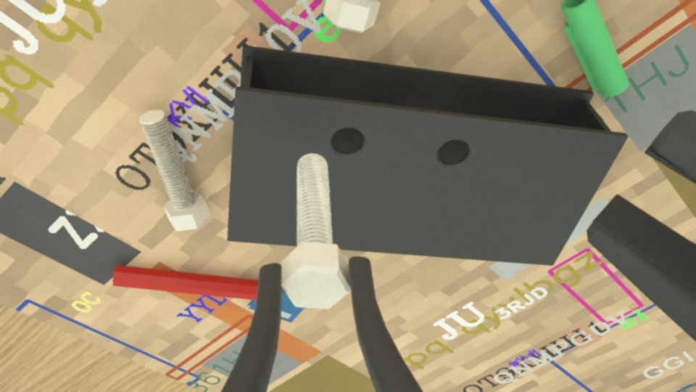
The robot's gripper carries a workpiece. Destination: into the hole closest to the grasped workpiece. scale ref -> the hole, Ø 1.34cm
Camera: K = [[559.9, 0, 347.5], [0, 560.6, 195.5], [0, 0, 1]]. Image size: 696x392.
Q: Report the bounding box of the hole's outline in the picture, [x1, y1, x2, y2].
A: [331, 129, 363, 155]
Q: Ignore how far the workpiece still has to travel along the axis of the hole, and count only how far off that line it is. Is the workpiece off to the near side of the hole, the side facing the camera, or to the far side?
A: near
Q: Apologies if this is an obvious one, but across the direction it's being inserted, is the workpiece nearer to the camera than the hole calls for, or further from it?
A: nearer
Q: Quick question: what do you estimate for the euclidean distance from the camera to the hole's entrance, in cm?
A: 23.4 cm
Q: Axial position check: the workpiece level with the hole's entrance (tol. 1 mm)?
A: no
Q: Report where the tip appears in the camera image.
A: (312, 165)
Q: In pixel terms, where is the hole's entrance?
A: (347, 142)
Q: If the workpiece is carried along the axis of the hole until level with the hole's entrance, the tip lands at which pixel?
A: (311, 140)
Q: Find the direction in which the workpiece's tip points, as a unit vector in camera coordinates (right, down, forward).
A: [-0.07, -0.64, 0.77]
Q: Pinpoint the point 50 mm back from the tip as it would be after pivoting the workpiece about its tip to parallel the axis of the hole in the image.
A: (315, 258)
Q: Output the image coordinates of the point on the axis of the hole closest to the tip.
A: (350, 167)
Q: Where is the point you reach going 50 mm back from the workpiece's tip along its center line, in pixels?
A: (315, 258)
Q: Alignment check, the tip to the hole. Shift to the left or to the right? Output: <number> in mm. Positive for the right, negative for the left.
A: +14.9
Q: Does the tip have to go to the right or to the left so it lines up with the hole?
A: right
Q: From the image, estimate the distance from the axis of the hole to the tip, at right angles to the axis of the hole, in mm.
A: 15.1 mm
